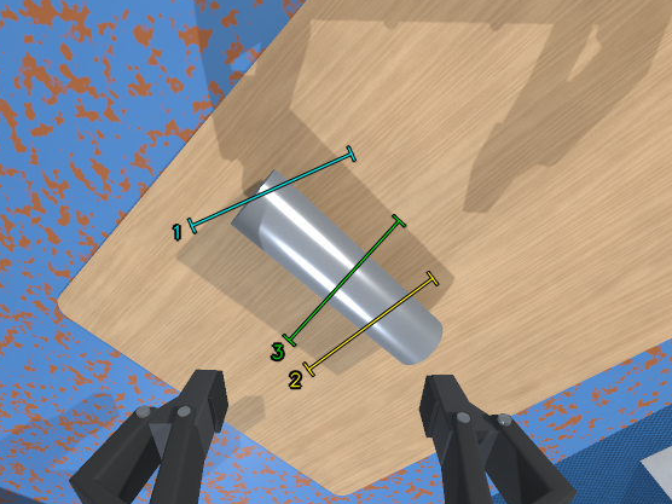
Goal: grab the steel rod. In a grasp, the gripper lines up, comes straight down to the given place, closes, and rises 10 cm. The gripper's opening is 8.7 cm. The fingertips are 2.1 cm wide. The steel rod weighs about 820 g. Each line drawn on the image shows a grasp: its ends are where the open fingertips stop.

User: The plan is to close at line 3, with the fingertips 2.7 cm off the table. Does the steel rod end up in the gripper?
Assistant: No.
